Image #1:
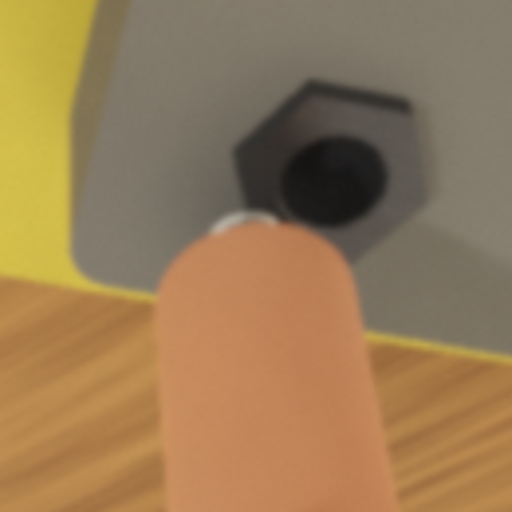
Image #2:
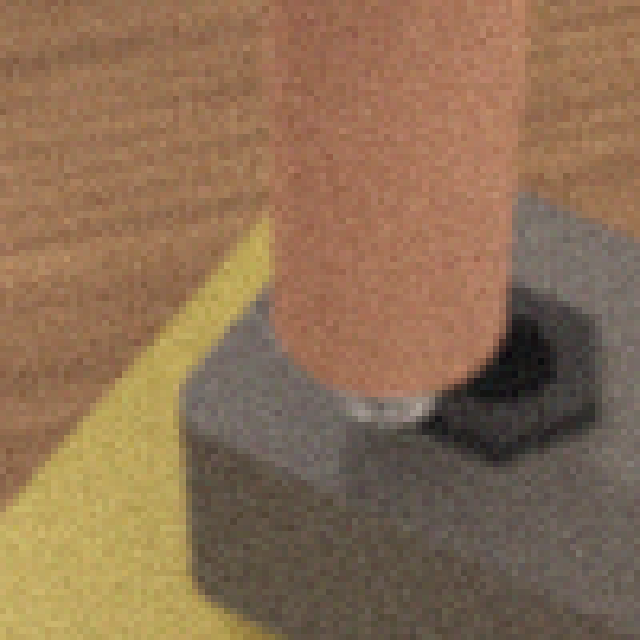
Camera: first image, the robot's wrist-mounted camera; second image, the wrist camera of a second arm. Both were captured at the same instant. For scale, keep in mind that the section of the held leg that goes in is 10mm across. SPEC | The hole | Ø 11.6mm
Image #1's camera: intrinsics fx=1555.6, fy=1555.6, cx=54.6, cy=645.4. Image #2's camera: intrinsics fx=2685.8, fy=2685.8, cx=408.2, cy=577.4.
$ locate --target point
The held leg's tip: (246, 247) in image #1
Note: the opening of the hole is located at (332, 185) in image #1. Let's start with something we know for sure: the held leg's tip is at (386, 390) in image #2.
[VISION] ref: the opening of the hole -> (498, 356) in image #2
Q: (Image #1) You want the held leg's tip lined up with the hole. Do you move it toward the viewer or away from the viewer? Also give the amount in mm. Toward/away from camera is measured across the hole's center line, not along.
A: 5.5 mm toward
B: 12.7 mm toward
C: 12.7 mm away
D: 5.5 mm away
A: A
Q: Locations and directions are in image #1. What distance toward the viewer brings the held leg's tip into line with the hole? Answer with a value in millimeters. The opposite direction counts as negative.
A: 5.5
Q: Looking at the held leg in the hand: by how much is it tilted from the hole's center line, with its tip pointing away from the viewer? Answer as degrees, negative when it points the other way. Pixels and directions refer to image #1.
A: 0
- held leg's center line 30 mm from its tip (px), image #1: (269, 423)
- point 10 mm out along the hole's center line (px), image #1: (343, 238)
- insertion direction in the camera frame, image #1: [0.00, -0.76, 0.65]
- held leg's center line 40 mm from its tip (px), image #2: (395, 71)
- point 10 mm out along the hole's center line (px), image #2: (503, 284)
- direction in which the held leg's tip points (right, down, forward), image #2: [-0.03, 0.61, 0.79]
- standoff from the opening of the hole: 0.2 mm
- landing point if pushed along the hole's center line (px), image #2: (386, 391)
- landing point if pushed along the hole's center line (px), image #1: (245, 246)
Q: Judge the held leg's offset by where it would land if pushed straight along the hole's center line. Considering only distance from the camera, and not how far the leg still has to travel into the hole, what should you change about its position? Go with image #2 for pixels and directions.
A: Move it farther from the camera
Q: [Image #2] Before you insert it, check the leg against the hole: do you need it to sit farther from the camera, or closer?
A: Farther
